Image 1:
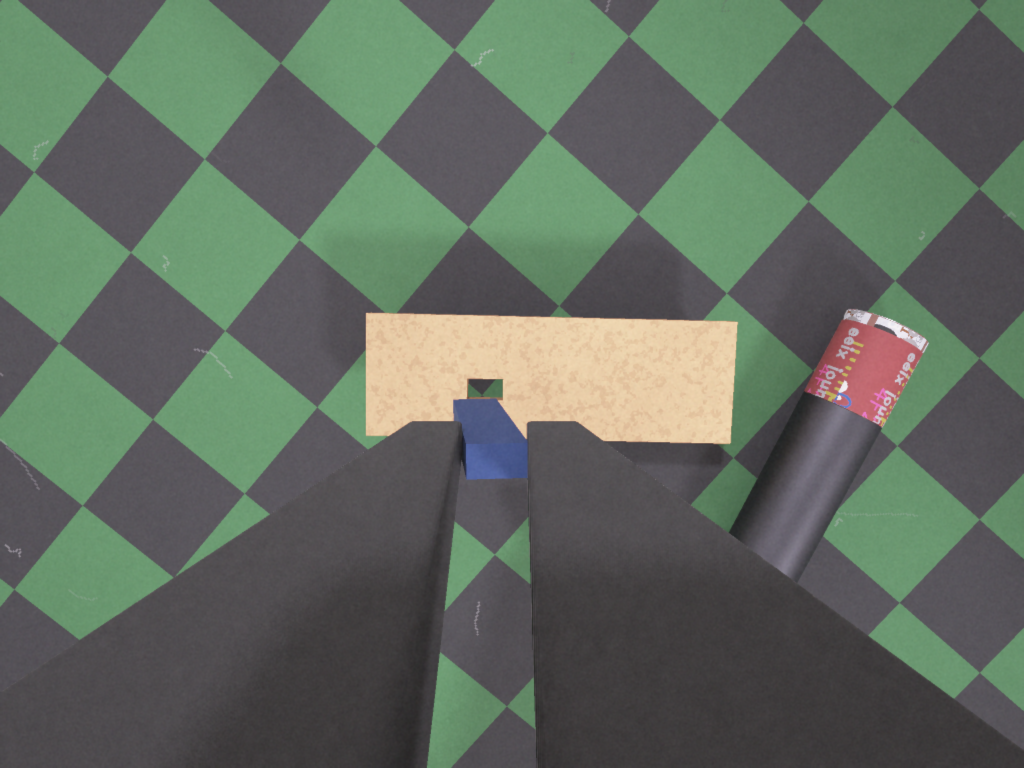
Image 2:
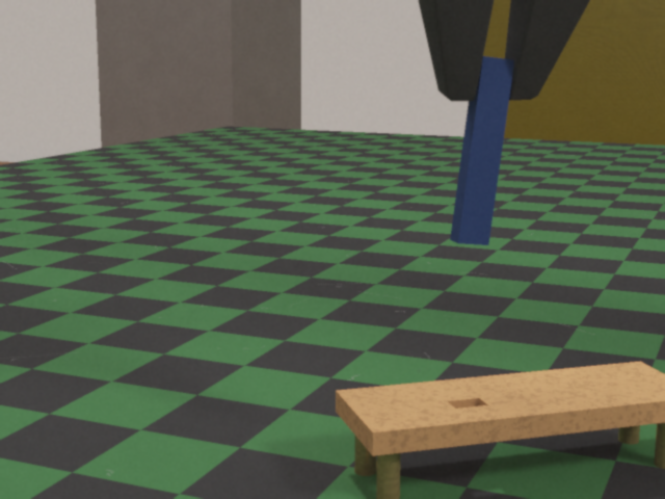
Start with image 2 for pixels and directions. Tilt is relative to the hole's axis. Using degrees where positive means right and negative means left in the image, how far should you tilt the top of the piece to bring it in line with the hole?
-6°

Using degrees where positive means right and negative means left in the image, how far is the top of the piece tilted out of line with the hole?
6°

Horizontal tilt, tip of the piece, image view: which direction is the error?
Left

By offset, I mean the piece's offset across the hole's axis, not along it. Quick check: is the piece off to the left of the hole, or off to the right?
It's off to the left.

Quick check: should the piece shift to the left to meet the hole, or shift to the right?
It should shift to the right.

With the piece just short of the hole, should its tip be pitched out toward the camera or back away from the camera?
Back away from the camera

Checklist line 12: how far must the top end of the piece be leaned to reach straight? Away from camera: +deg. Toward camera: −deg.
-3°

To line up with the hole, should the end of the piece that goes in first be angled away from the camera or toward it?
away
